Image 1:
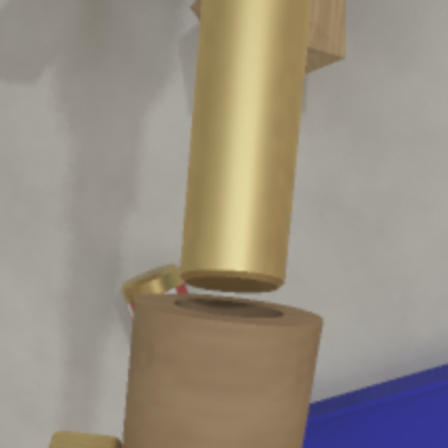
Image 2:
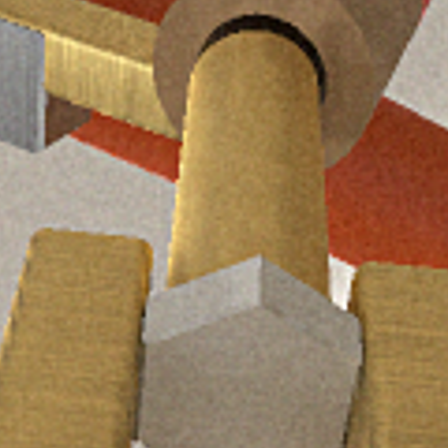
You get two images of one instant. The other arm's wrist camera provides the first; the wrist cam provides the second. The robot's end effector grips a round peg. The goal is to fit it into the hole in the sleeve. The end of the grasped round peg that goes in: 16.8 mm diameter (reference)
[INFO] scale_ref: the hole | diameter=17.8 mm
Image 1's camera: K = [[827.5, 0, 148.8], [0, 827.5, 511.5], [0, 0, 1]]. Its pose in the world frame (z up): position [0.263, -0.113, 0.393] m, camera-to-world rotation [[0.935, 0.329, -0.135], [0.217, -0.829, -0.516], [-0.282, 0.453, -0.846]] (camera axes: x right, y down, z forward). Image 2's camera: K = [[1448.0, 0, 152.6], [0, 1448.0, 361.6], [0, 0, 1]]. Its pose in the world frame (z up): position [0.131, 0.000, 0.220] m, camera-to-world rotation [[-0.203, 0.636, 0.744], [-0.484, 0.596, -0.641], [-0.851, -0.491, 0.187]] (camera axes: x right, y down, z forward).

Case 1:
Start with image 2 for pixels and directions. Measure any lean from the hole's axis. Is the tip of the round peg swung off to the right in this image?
No.

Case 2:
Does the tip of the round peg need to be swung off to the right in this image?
Yes.
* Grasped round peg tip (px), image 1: (231, 285)
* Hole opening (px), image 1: (228, 308)
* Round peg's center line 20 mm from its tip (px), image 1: (242, 154)
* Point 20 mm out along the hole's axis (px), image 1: (245, 174)
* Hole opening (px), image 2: (261, 78)
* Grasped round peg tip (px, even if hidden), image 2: (253, 89)
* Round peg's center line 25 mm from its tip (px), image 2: (251, 178)
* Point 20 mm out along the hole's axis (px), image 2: (216, 142)
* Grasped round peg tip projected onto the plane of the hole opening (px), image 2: (261, 78)
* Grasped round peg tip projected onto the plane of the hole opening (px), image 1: (228, 308)
